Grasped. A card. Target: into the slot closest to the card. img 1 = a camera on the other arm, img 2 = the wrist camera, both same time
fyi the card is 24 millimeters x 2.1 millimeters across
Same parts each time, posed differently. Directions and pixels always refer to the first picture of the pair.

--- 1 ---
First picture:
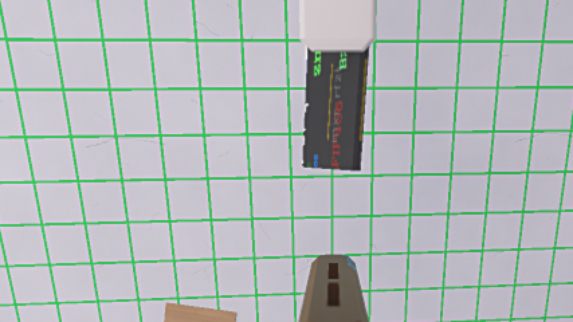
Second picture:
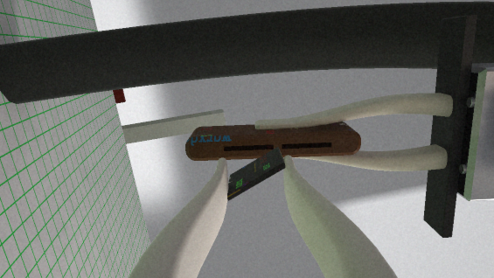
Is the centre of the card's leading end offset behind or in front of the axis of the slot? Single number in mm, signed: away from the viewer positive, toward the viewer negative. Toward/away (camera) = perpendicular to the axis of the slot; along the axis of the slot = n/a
-2.9
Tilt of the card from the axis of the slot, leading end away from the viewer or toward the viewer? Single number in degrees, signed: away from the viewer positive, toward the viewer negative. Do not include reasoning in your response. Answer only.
0.1
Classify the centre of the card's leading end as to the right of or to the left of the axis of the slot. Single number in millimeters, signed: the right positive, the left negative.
-0.8

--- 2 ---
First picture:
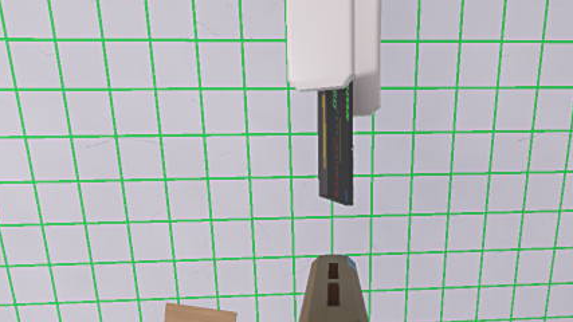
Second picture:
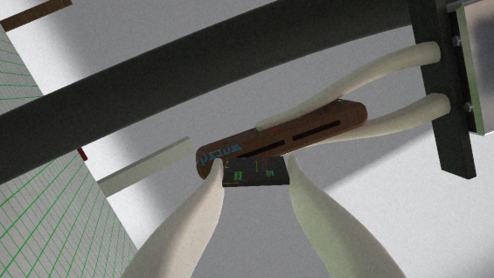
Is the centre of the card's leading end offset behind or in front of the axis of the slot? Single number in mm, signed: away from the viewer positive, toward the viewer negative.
4.9
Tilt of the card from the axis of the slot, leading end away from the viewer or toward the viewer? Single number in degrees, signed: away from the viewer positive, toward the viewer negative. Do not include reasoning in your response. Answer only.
-8.7
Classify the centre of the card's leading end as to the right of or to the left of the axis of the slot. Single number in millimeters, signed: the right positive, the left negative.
1.1

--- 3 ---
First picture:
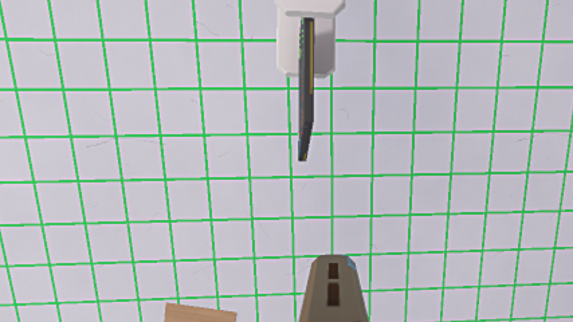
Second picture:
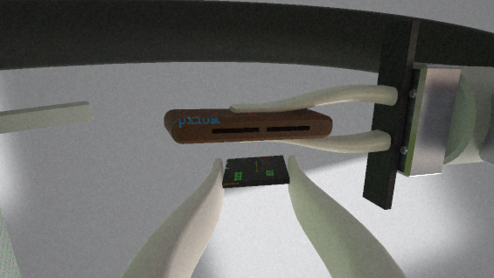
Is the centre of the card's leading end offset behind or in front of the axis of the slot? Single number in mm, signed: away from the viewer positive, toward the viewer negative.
0.5
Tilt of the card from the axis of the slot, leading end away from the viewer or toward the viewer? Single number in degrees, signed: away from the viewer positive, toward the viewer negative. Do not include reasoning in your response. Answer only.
-19.3
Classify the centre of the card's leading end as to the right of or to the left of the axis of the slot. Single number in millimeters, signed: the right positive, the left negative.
-6.3
